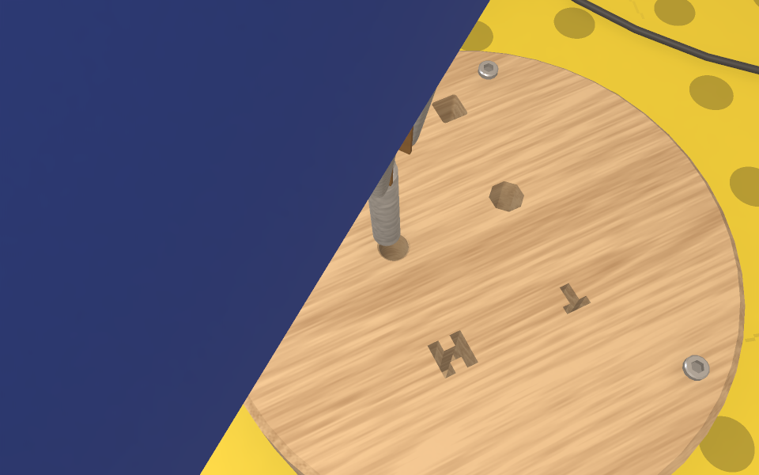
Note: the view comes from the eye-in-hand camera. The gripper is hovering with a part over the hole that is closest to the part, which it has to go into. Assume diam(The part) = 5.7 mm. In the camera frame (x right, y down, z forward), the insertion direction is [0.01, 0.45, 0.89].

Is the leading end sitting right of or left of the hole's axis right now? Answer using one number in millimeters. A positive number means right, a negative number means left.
-1.5

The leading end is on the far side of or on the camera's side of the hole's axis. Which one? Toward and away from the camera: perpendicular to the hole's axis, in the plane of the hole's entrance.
Far side

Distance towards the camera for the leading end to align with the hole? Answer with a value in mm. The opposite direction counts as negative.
1.9

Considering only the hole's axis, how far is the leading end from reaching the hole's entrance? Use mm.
1.7 mm

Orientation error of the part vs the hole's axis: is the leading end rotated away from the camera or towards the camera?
Away

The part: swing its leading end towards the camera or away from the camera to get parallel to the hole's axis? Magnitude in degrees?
5° towards

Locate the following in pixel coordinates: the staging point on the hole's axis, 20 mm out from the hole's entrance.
(394, 198)

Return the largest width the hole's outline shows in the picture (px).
30

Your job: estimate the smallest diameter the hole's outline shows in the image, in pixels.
27

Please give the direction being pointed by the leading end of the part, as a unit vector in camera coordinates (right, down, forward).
[0.04, 0.37, 0.93]

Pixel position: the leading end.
(386, 234)

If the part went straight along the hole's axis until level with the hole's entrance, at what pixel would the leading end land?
(386, 237)

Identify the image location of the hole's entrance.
(393, 246)
